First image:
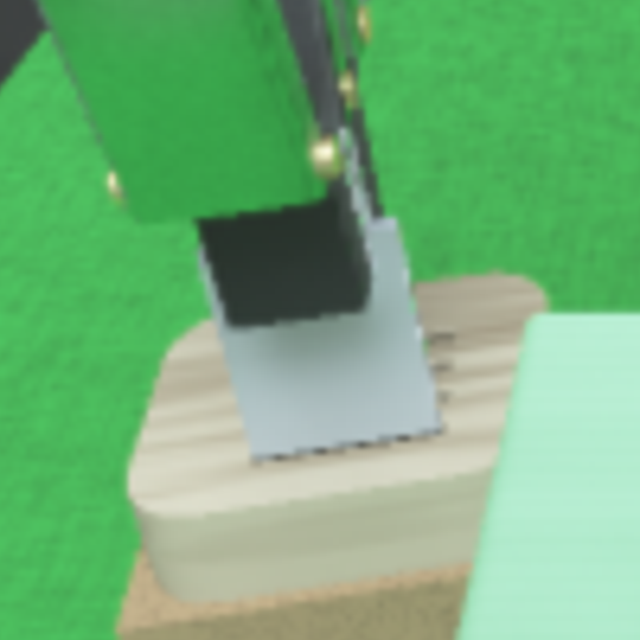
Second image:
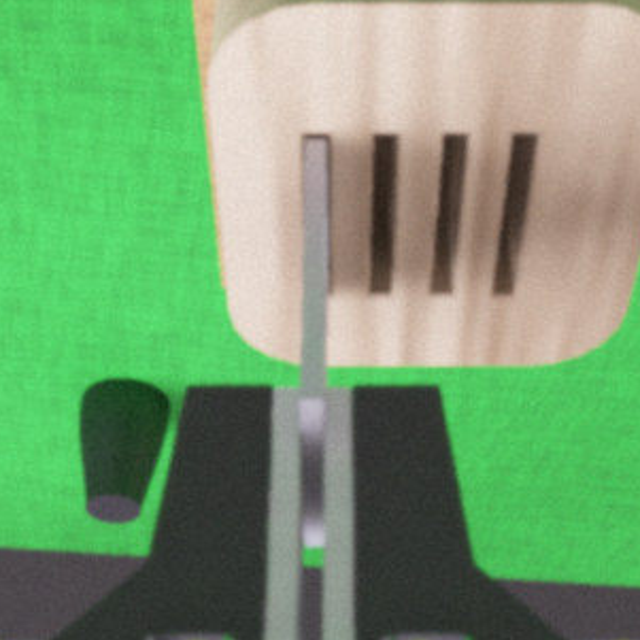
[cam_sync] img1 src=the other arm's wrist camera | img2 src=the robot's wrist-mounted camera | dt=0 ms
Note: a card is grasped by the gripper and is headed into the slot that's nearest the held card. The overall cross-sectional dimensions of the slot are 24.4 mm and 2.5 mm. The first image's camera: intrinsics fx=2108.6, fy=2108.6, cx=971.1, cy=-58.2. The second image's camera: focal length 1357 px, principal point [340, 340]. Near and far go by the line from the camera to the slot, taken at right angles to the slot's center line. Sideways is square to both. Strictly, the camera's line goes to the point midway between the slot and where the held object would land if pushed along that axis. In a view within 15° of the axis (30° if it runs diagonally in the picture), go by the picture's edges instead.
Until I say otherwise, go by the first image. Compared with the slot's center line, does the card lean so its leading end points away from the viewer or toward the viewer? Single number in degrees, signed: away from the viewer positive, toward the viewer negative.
0.0
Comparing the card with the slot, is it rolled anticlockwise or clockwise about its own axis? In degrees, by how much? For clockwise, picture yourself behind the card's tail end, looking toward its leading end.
0.0 degrees
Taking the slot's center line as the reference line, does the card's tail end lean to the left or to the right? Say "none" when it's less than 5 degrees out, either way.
none
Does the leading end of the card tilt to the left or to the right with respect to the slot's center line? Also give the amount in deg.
Right, 0.1 degrees
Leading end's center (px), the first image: [348, 440]
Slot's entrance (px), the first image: [348, 441]
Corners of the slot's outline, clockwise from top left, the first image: [254, 449], [444, 421], [443, 433], [251, 462]
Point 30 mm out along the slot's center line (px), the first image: [300, 249]
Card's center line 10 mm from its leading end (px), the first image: [332, 378]
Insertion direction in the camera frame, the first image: [0.07, 0.90, 0.44]
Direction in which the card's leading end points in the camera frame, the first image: [0.07, 0.90, 0.44]
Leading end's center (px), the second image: [317, 222]
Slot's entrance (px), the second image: [317, 221]
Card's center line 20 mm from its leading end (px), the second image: [315, 374]
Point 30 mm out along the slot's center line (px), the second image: [314, 460]
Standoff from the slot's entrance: 0.2 mm
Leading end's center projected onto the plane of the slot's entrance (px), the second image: [317, 221]
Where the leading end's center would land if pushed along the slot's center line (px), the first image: [348, 441]
